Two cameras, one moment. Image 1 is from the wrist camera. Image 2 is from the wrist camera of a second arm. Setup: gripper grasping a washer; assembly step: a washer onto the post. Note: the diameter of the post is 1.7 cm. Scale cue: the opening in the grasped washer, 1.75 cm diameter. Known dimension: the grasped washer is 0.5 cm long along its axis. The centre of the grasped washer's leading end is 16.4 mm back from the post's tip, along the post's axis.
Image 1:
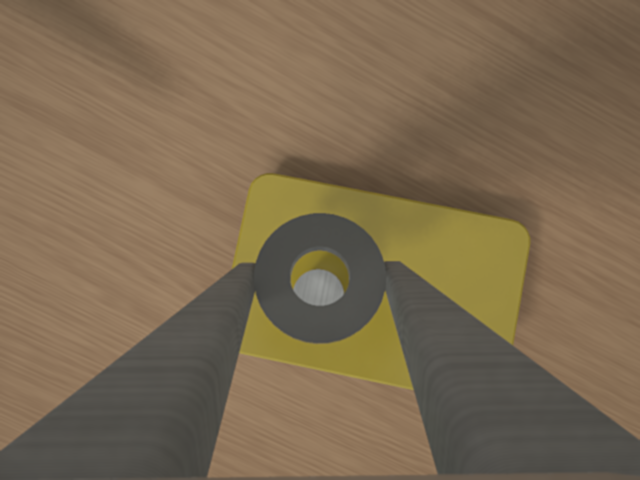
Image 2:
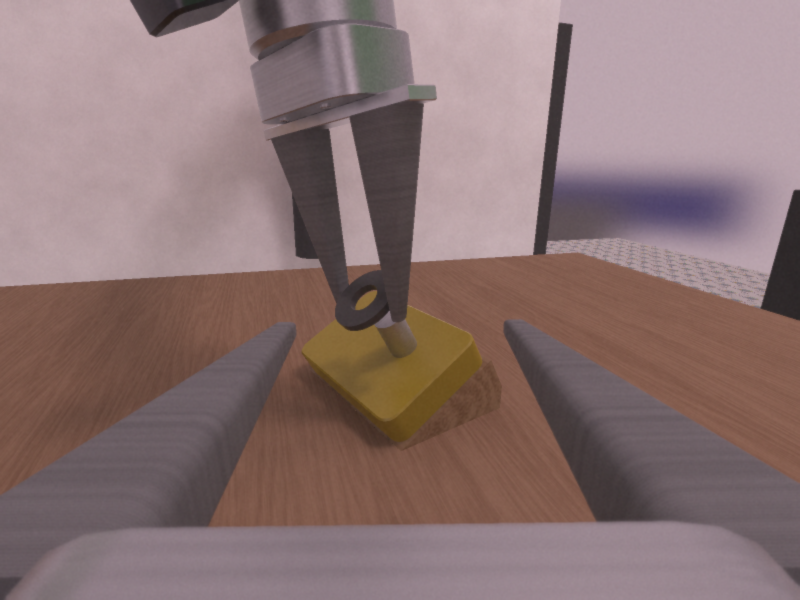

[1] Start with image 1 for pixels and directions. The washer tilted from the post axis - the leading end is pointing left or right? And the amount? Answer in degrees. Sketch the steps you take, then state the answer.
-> Leading end at (320, 278)
10 mm back along its center line: (319, 271)
If it were straight, that would be at (318, 278)
The difference has a component of 0.9 px right
At about 3.58 px/mm, that's 0.9 / 3.58 = 0.3 mm
Its tail end leans asin(0.3 / 10) = 2° that way, so its leading end points left
Answer: 2 degrees left

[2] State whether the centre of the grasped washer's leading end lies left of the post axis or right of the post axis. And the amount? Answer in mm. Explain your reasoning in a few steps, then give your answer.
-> Leading end at (320, 278), post at (318, 295)
Gap along the axis ≈ 16.4 mm
Pushed straight on, it lands at (321, 278)
Its miss has a component of 3.2 px right
Scale that way ≈ 2.99 px/mm
Offset = 3.2 / 2.99 = 1.1 mm
Answer: 1.1 mm right

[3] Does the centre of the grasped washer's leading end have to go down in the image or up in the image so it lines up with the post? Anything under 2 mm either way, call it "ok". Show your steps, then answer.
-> Leading end at (320, 278), post at (318, 295)
Gap along the axis ≈ 16.4 mm
Pushed straight on, it lands at (321, 278)
Its miss has a component of 16.4 px up in the image
Scale that way ≈ 3.01 px/mm
Offset = 16.4 / 3.01 = 5.4 mm
Answer: Down

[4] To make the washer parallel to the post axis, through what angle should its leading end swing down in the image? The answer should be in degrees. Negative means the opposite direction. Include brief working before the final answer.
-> Leading end at (320, 278)
10 mm back along its center line: (319, 271)
If it were straight, that would be at (318, 278)
The difference has a component of 7.1 px up in the image
At about 3.59 px/mm, that's 7.1 / 3.59 = 2.0 mm
Its tail end leans asin(2.0 / 10) = 12° that way, so its leading end points down in the image
Answer: -12
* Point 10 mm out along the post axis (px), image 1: (317, 296)
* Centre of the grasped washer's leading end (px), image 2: (368, 302)
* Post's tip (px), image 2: (387, 317)
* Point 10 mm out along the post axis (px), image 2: (380, 304)
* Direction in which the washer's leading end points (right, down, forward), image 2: [0.51, 0.61, 0.61]
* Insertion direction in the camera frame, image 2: [0.38, 0.75, 0.54]
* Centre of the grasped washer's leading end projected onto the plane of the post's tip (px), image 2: (380, 323)
